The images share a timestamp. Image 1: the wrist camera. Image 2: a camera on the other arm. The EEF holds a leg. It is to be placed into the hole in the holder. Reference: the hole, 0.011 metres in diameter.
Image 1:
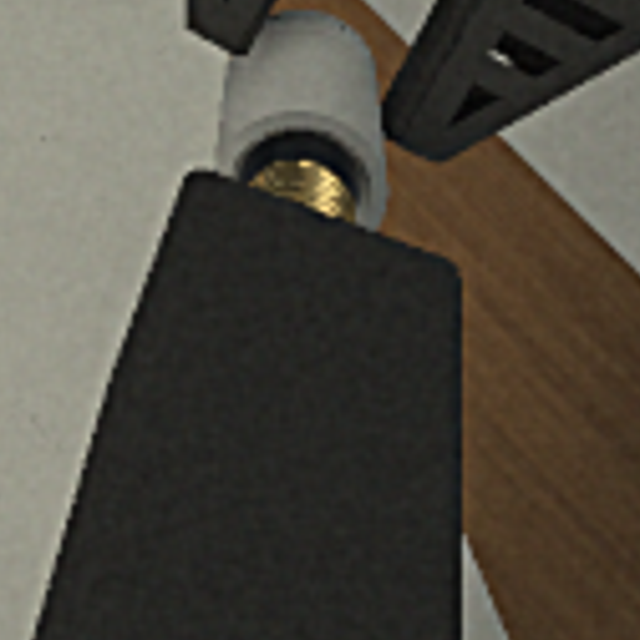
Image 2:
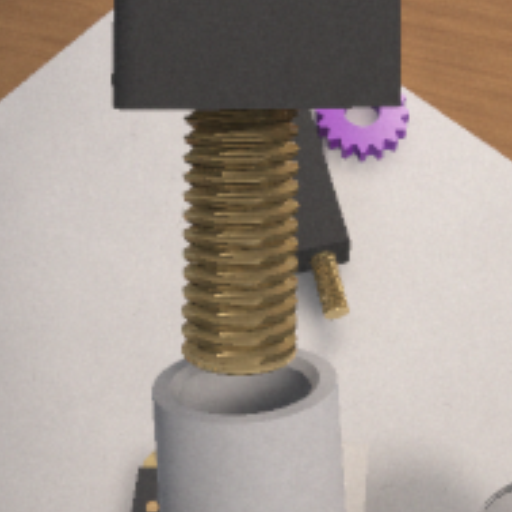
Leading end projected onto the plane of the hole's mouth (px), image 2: (240, 376)

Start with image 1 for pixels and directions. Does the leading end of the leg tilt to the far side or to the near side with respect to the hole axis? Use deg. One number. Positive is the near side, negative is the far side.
-2
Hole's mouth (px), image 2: (244, 380)
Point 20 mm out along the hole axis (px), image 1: (298, 309)
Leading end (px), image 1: (298, 209)
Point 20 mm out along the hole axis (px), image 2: (228, 139)
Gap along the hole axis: 2 mm
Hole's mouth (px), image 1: (299, 190)
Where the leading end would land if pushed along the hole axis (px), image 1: (298, 199)

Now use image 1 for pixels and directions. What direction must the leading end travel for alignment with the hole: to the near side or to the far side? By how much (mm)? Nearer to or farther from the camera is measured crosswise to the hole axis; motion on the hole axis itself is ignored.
1 mm to the near side

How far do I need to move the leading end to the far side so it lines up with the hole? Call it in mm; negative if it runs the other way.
-1
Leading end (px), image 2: (239, 352)

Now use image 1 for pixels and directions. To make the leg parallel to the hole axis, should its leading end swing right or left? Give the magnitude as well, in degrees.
4° left
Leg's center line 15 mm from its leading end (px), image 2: (241, 174)

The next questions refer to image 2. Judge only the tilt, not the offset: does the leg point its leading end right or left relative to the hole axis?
Left
